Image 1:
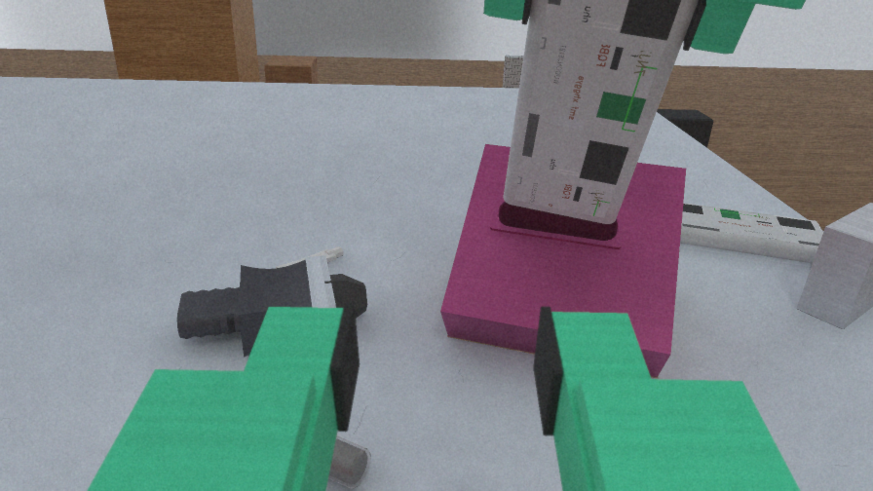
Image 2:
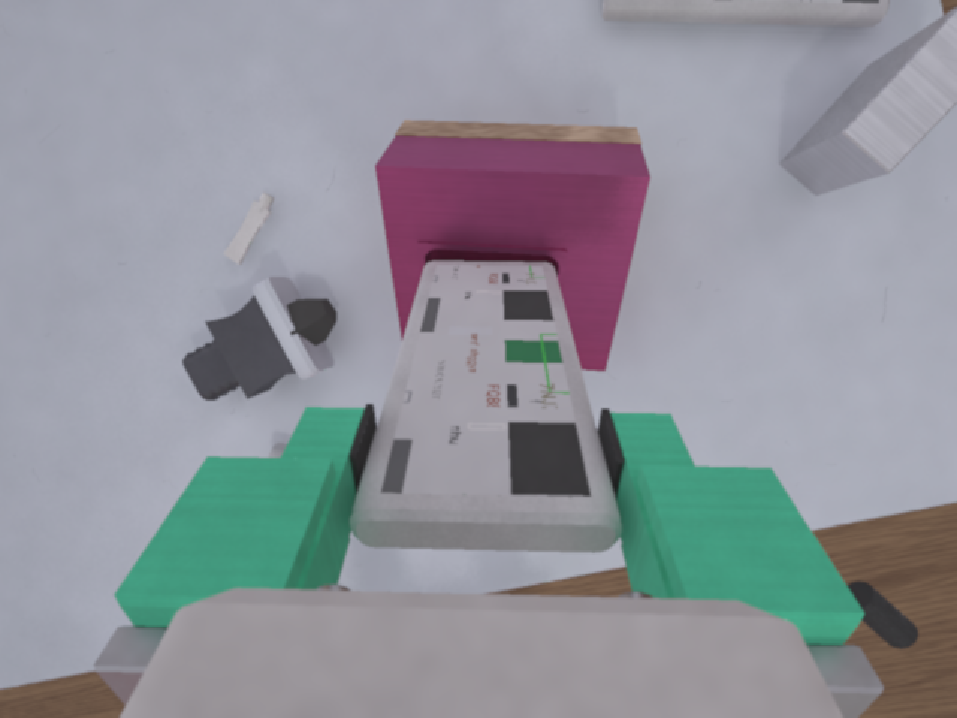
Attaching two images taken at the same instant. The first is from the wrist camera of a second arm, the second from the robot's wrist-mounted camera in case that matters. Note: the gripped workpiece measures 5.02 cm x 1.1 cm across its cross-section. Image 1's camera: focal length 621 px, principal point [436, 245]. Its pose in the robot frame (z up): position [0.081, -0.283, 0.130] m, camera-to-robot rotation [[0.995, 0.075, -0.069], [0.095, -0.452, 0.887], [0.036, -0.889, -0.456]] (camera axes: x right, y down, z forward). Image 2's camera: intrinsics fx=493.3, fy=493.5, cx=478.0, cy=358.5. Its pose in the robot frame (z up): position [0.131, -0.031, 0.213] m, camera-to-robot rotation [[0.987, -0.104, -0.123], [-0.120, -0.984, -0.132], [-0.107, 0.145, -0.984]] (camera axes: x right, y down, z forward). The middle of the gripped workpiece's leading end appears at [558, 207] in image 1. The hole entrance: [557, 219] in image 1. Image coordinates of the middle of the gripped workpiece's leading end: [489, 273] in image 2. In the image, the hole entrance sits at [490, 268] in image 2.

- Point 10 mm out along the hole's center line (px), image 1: [558, 207]
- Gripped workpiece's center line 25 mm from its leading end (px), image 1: [569, 167]
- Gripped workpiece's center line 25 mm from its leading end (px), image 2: [488, 303]
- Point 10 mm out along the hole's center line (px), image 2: [487, 283]
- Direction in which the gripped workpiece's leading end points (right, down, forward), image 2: [0.02, -0.55, 0.83]
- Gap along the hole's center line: 7 mm
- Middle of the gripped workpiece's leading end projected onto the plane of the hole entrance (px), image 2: [491, 264]
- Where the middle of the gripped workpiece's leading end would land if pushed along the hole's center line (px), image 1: [558, 215]
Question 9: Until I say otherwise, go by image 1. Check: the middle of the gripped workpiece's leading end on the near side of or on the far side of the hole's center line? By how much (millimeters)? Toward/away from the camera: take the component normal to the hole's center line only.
2 mm to the far side
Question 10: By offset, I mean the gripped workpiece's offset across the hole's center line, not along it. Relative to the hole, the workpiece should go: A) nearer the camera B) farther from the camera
A
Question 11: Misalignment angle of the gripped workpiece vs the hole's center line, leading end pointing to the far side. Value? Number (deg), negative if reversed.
-9.3
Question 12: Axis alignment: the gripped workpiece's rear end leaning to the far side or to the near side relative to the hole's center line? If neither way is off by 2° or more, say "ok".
Far side
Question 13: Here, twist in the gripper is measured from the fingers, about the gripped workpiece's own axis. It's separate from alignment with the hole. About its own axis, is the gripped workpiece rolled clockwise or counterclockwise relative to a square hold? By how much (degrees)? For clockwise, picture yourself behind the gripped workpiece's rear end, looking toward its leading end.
0.0°
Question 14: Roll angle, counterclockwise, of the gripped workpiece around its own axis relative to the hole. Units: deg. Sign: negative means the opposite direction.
0.0
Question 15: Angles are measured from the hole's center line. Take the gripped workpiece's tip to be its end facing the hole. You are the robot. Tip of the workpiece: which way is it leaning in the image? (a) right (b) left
b
